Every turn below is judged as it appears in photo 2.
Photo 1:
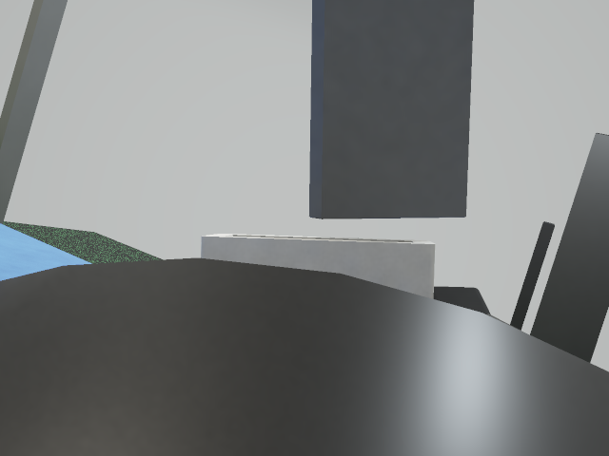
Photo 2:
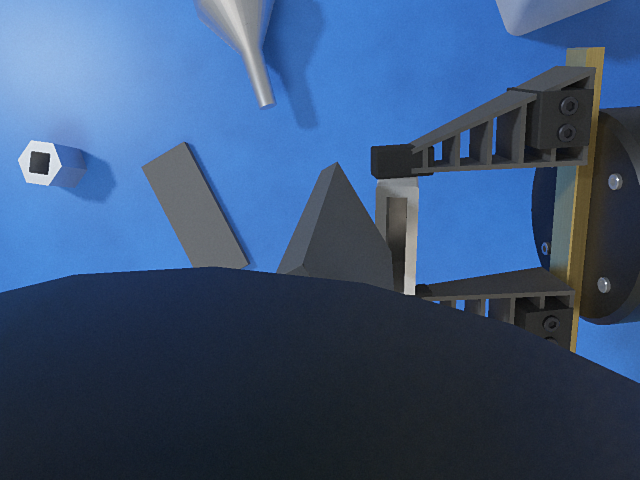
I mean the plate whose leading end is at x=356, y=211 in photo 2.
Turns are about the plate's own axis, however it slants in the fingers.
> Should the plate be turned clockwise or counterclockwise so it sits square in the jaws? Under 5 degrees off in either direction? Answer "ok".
Clockwise
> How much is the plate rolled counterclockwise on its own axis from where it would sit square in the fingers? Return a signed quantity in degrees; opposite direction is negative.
30
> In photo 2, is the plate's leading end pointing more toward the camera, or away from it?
Away
